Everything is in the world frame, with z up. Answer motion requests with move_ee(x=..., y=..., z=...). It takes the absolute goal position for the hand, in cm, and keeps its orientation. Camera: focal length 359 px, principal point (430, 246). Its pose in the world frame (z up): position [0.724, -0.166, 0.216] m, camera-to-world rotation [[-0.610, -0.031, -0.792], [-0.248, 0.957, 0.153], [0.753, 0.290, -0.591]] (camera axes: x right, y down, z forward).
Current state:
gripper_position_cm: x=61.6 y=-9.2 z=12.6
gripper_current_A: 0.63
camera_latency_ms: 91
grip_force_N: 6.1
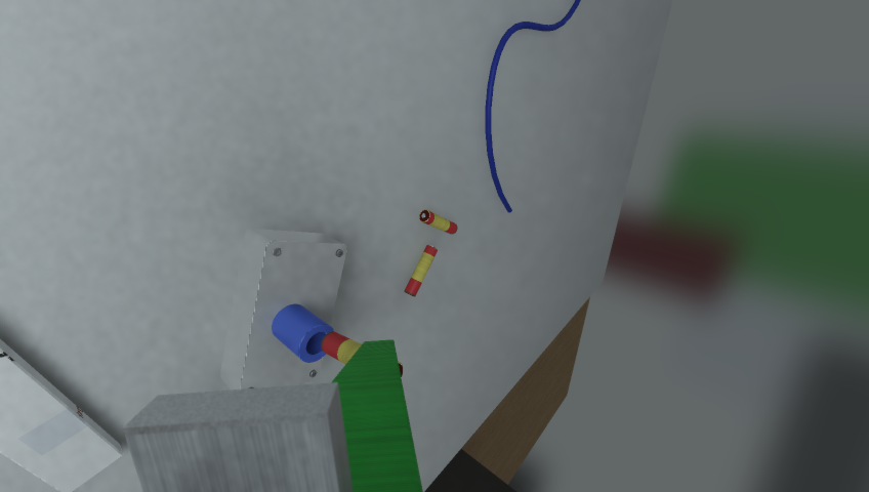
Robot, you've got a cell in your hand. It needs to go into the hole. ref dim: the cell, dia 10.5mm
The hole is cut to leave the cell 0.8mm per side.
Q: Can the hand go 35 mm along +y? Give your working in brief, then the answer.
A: Now at x=61.6 y=-9.2 z=12.6
Move by x=0.0 y=3.5 z=0.0
x: 61.6 + 0.0 = 61.6
y: -9.2 + 3.5 = -5.7
z: 12.6 + 0.0 = 12.6
Answer: move_ee(x=61.6, y=-5.7, z=12.6)
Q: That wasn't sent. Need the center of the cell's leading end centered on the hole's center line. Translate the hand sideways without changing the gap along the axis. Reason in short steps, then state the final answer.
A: Now at x=61.6 y=-9.2 z=12.6
Move by x=-0.2 y=0.7 z=0.0
x: 61.6 - 0.2 = 61.4
y: -9.2 + 0.7 = -8.5
z: 12.6 + 0.0 = 12.6
Answer: move_ee(x=61.4, y=-8.5, z=12.6)
